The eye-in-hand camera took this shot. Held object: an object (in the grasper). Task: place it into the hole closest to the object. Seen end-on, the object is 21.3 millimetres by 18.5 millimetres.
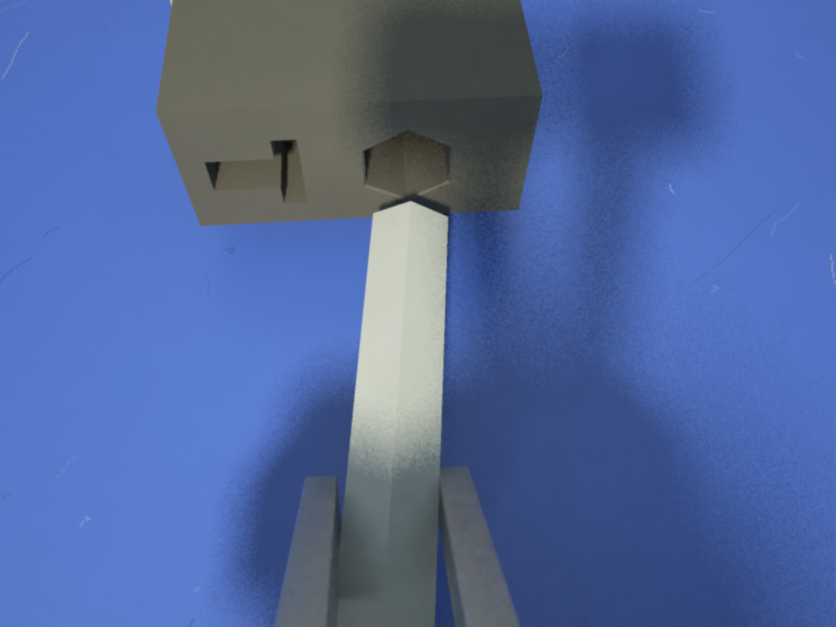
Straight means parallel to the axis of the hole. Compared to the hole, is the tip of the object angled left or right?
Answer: Right.
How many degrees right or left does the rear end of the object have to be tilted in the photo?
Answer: 7° right.
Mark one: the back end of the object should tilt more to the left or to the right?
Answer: right
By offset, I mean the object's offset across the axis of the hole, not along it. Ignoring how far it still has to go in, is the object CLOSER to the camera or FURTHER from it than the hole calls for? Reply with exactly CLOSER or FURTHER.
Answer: FURTHER
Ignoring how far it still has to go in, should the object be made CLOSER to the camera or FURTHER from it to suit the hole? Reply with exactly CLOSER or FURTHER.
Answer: CLOSER
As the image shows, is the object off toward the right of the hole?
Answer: No
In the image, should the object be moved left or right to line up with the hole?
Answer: Right
